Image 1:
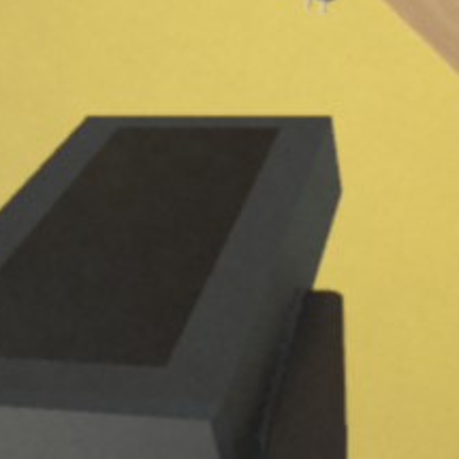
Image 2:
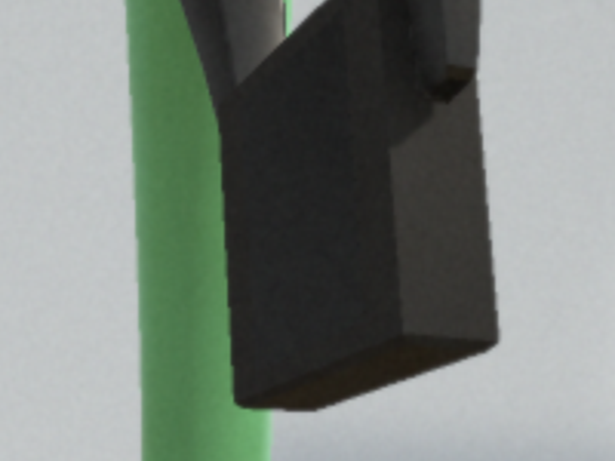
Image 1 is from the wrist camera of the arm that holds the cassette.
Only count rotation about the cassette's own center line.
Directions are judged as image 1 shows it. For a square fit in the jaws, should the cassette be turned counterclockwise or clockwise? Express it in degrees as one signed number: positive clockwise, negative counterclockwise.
5.0
